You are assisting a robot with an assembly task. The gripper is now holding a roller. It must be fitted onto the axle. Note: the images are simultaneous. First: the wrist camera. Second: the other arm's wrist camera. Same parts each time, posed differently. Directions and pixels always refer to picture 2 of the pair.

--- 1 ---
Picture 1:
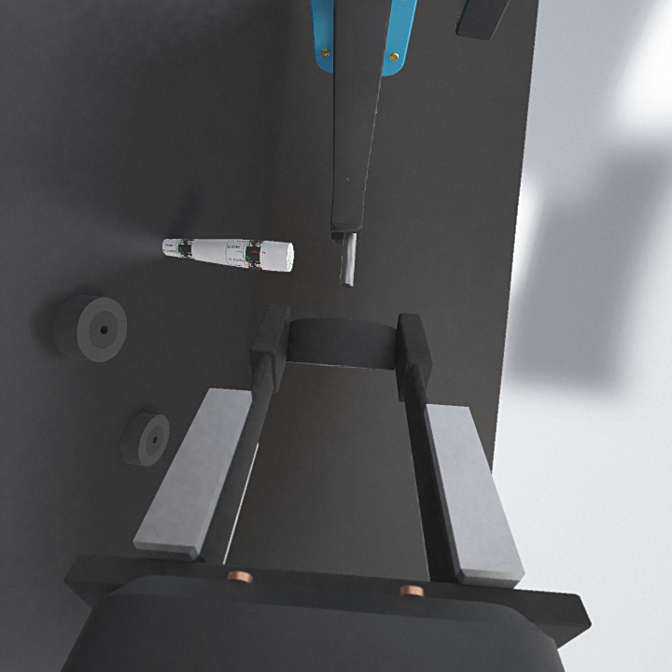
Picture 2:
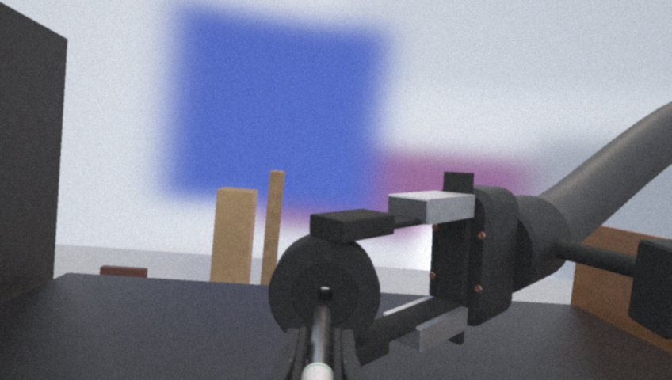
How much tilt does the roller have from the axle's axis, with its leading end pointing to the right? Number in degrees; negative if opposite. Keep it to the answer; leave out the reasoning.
0
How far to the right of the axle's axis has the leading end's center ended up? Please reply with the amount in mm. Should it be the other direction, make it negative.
0.5
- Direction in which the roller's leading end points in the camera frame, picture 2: [0.01, 0.09, -1.00]

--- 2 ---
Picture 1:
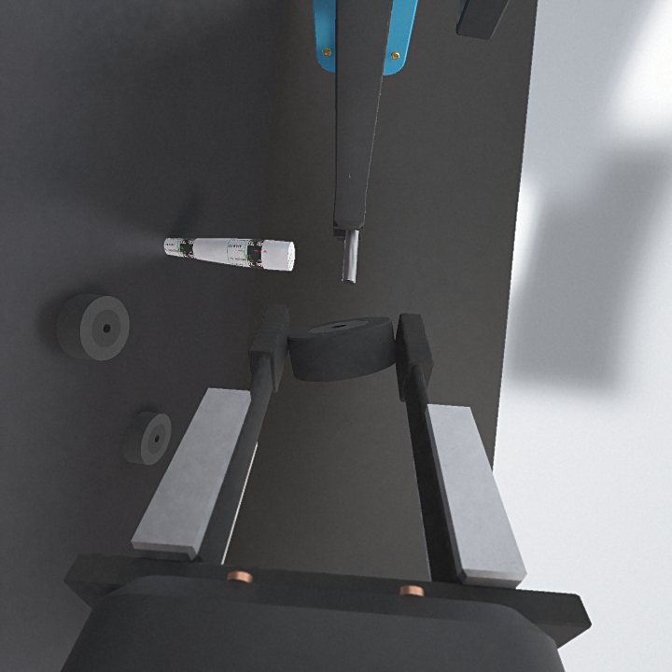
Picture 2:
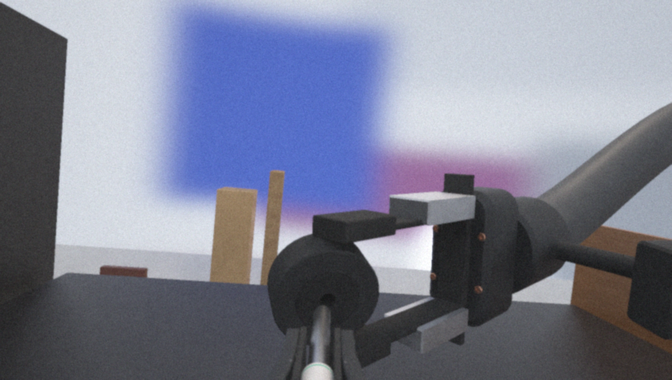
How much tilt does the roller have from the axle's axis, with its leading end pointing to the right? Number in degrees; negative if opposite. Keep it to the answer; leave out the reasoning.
16
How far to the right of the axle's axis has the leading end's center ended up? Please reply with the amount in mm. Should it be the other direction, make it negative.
2.1
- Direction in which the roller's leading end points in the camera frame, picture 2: [0.26, 0.32, -0.91]
